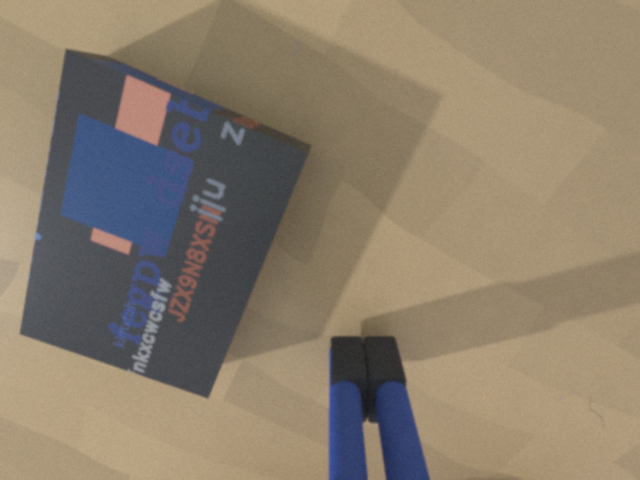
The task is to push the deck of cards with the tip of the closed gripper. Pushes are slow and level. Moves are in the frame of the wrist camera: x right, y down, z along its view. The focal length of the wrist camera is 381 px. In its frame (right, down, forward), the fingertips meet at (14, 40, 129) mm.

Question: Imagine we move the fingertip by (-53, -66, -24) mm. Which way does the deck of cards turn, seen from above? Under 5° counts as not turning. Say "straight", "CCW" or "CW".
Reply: CCW

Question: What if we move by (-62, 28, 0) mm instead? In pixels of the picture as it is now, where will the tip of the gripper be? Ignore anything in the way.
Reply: (179, 438)
